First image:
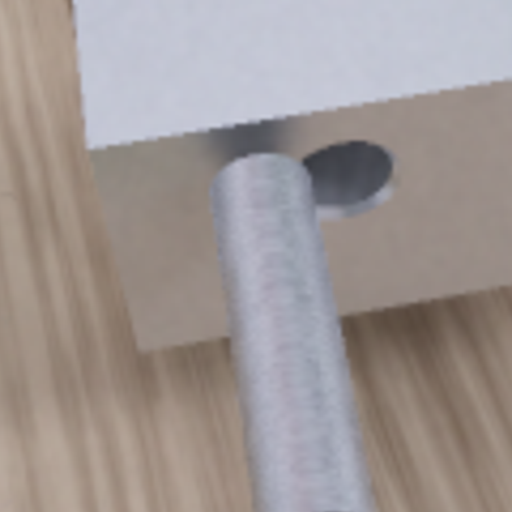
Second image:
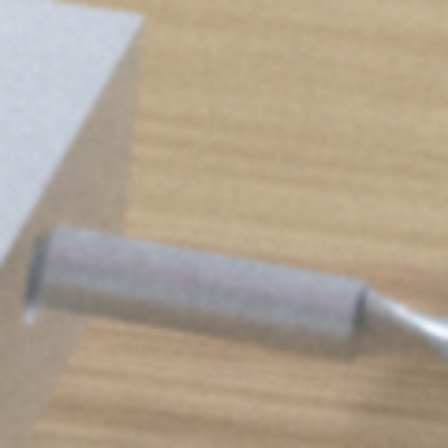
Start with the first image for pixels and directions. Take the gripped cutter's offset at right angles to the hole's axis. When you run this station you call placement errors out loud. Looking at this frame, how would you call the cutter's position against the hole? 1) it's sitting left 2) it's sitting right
1

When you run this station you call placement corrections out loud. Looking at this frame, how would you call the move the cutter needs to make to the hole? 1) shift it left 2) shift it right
2

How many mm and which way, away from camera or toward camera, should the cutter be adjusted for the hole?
6.6 mm away from the camera.

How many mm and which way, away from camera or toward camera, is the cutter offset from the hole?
6.6 mm toward the camera.
